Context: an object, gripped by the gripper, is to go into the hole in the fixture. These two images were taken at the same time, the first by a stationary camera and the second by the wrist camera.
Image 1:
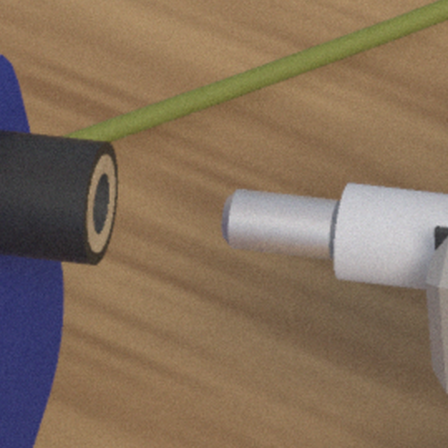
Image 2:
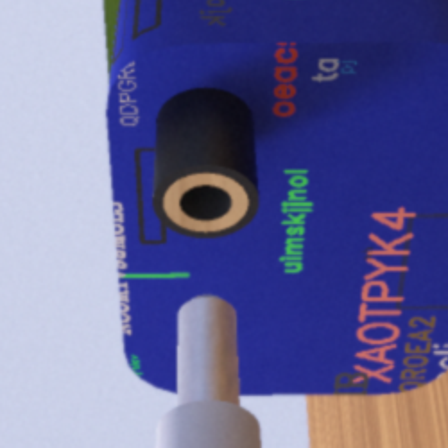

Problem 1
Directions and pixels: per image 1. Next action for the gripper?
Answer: It's lined up and straight, so guide it straight in.
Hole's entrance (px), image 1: (101, 203)
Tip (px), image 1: (226, 217)
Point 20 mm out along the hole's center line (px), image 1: (313, 227)
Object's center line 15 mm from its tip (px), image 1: (387, 236)
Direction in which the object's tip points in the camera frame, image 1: [-0.98, -0.12, 0.13]
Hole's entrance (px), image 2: (205, 202)
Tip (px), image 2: (207, 307)
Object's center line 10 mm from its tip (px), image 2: (208, 418)
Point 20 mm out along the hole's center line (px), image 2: (207, 395)
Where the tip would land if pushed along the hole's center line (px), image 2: (206, 202)
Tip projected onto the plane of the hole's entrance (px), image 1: (101, 203)
